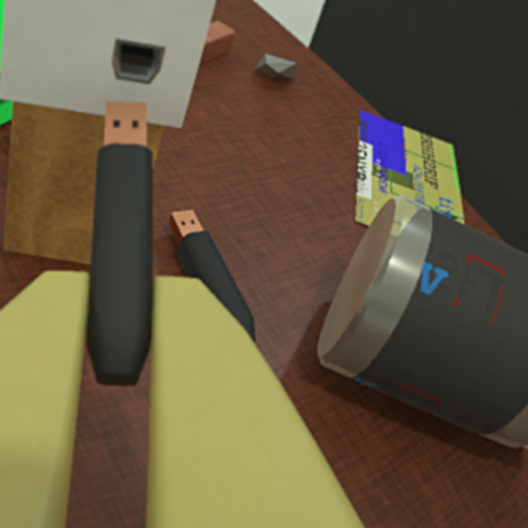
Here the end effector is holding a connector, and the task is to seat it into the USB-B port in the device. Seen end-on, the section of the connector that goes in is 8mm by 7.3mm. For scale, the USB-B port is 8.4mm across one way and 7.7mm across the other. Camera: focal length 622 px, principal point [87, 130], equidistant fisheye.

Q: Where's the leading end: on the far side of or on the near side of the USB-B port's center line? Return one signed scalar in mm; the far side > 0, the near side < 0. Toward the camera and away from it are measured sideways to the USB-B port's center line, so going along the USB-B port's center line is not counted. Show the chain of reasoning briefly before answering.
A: Leading end at [125, 112], USB-B port at [136, 62]
Gap along the axis ≈ 4.9 mm
Pushed straight in, it lands at [126, 98]
Its miss has a component of 37.0 px to the far side
Scale that way ≈ 4.11 px/mm
Offset = 37.0 / 4.11 = 9.0 mm
Answer: 9.0
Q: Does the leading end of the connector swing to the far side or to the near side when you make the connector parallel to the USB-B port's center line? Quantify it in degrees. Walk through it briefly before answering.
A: If it were straight, the connector would be seen about 36° from end-on
It's seen about 51° from end-on
Its back end leans 51 - 36 = 15° to the far side, so its leading end points to the near side
Answer: 15 degrees to the far side
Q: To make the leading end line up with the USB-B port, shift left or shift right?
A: Right
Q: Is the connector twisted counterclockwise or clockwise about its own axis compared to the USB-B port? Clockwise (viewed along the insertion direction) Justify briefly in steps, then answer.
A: Across its leading end, its midline runs from [106, 112] to [145, 113]
Matched to the USB-B port, that would run from [106, 110] to [145, 115]
So it's rolled about 8° counterclockwise
Answer: Counterclockwise
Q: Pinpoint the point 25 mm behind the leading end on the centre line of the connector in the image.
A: [122, 222]
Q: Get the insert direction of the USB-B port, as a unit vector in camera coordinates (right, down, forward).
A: [0.09, -0.61, 0.79]
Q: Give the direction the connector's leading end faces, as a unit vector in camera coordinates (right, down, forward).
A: [0.06, -0.80, 0.60]
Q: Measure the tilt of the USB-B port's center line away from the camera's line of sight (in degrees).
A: 31
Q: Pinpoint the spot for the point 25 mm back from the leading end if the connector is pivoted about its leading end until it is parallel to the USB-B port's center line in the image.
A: [119, 198]
